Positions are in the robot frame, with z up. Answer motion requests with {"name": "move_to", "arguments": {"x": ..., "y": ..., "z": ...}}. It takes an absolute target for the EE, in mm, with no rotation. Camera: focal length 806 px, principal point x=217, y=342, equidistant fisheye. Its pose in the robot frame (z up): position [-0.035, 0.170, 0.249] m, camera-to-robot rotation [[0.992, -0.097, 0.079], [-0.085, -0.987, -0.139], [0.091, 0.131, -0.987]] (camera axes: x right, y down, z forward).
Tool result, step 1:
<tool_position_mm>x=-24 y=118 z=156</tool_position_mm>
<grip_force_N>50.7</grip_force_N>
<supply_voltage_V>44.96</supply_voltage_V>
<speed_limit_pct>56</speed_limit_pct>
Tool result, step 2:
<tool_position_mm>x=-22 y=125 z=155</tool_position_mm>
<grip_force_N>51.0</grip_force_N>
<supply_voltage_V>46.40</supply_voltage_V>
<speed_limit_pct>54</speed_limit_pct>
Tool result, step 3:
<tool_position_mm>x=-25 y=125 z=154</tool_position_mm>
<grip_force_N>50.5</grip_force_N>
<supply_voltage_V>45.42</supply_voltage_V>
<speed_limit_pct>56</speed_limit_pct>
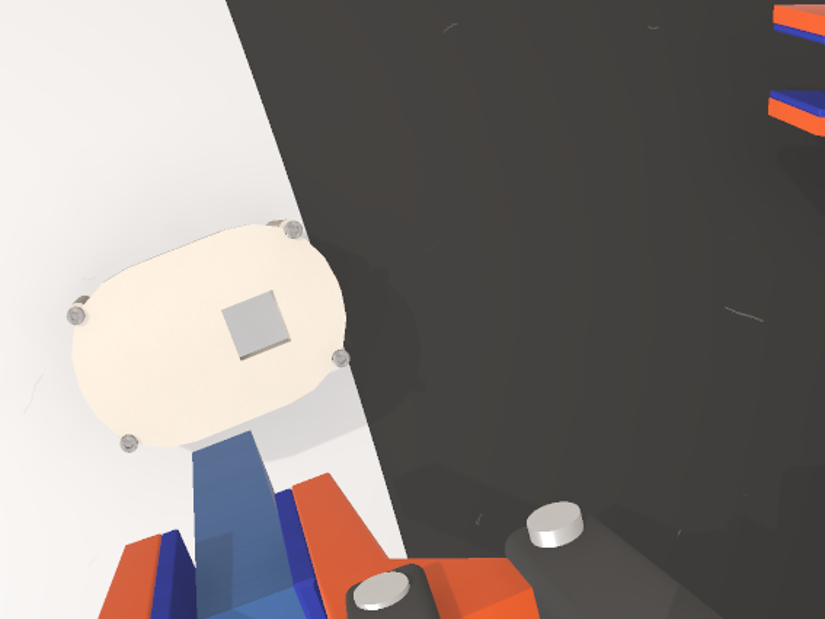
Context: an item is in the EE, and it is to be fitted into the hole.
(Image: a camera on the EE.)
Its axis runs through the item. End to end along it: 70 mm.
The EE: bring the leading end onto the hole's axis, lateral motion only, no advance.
{"name": "move_to", "arguments": {"x": -14, "y": 149, "z": 154}}
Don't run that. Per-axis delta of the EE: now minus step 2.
x=-3 y=0 z=-1
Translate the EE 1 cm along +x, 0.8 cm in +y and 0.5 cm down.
{"name": "move_to", "arguments": {"x": -15, "y": 133, "z": 149}}
